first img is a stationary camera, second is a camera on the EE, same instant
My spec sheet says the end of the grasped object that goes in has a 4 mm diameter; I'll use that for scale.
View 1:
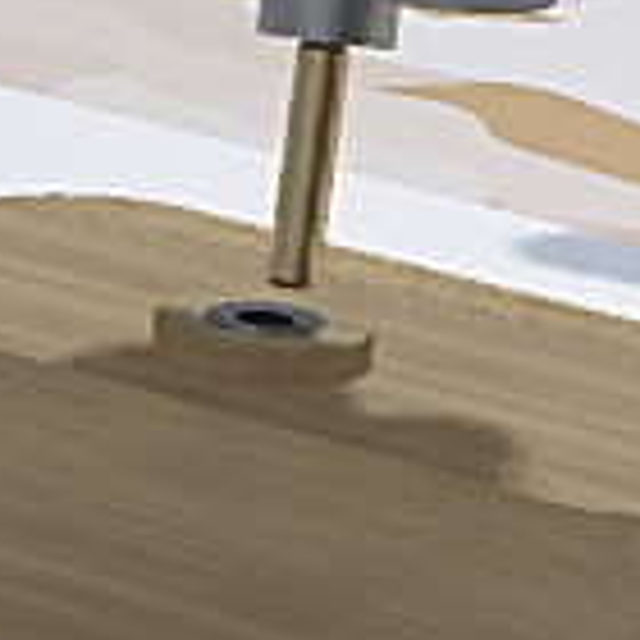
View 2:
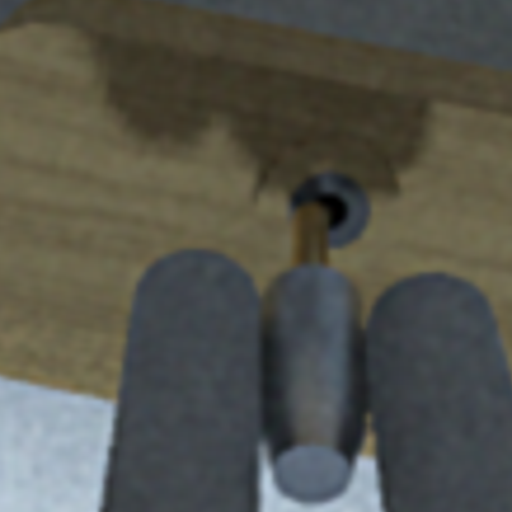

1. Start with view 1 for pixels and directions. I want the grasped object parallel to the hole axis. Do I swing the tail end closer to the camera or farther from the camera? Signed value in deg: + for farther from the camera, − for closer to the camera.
-11

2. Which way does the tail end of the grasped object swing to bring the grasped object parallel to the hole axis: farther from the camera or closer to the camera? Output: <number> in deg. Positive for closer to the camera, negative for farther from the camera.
11

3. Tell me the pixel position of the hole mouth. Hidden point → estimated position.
[264, 319]

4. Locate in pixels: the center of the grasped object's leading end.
[291, 287]

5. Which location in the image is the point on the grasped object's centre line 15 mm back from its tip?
[319, 83]

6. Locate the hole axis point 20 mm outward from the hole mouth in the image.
[288, 51]

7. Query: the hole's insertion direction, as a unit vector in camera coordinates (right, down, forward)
[-0.10, 0.99, 0.13]

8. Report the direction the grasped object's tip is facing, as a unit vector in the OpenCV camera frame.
[-0.13, 0.99, -0.07]

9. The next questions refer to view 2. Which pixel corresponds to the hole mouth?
[329, 211]

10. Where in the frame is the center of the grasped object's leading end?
[310, 217]

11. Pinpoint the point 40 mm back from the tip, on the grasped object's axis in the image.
[311, 449]

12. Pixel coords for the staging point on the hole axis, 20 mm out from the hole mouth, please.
[325, 276]

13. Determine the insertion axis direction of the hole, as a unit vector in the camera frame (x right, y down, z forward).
[0.13, -0.37, 0.92]

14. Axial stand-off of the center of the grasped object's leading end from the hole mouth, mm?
3 mm

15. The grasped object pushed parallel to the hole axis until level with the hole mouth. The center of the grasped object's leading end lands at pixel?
[311, 208]

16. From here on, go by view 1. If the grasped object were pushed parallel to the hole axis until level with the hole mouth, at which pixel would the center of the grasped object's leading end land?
[288, 324]
